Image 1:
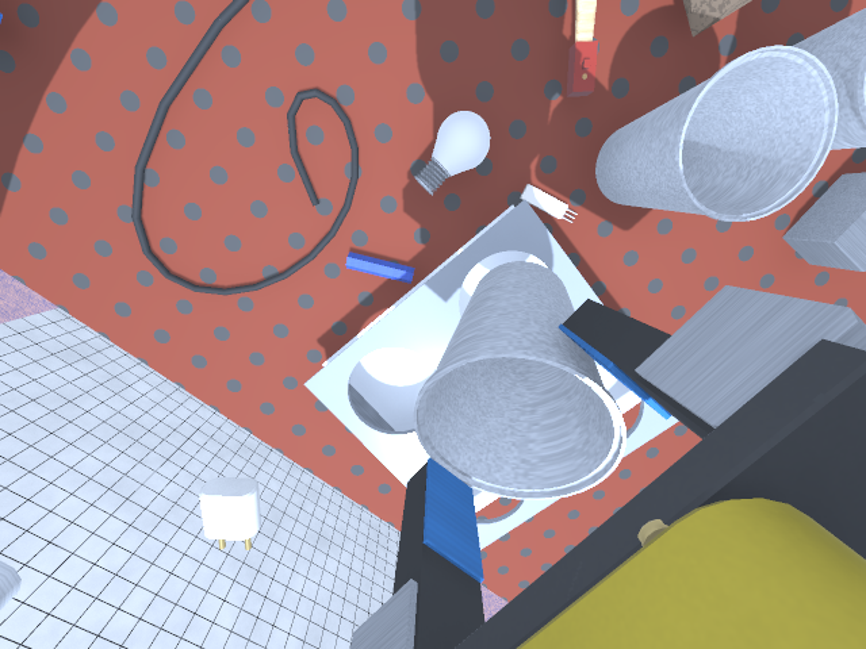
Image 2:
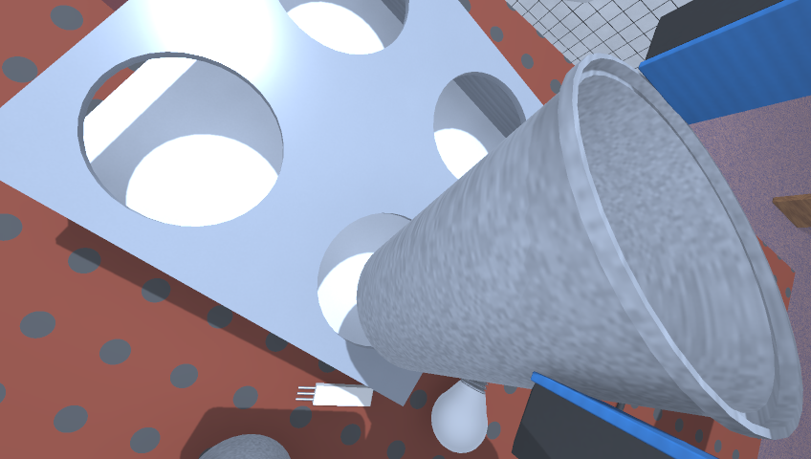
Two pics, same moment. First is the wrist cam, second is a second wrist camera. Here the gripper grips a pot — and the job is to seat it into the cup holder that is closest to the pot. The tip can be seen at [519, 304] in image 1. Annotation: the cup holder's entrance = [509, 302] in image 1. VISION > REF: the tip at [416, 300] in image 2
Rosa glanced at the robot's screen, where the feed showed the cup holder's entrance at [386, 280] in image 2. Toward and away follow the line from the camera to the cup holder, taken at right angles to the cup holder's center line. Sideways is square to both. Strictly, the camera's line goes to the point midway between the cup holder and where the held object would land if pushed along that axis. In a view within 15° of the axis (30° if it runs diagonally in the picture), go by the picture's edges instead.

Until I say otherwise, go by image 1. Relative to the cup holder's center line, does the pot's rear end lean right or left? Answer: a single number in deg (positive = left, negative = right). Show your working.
Tip at [519, 304]
50 mm back along its center line: [515, 371]
If it were straight, that would be at [551, 334]
The difference has a component of 30.8 px left
At about 2.91 px/mm, that's 30.8 / 2.91 = 10.6 mm
Its rear end leans asin(10.6 / 50) = 12° that way, so its tip points right
=> 12
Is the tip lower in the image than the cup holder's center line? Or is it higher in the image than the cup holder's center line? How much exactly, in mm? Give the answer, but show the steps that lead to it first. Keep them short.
Tip at [519, 304], cup holder at [509, 302]
Gap along the axis ≈ 24.3 mm
Pushed straight in, it lands at [509, 295]
Its miss has a component of 6.6 px up in the image
Scale that way ≈ 1.81 px/mm
Offset = 6.6 / 1.81 = 3.6 mm
=> 3.6 mm higher
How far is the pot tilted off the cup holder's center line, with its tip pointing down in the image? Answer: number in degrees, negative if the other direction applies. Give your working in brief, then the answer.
Tip at [519, 304]
50 mm back along its center line: [515, 371]
If it were straight, that would be at [551, 334]
The difference has a component of 41.1 px down in the image
At about 2.75 px/mm, that's 41.1 / 2.75 = 14.9 mm
Its rear end leans asin(14.9 / 50) = 17° that way, so its tip points up in the image
=> -17
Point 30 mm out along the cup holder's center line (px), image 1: [522, 315]
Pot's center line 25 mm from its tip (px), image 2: [463, 286]
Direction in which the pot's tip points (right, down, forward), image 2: [-0.52, 0.34, 0.79]
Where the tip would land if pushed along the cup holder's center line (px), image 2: [389, 289]
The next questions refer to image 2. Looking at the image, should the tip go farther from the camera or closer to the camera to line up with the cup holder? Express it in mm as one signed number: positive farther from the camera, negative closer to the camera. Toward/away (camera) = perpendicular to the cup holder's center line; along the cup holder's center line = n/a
-2.6
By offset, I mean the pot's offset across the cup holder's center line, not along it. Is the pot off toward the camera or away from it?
away
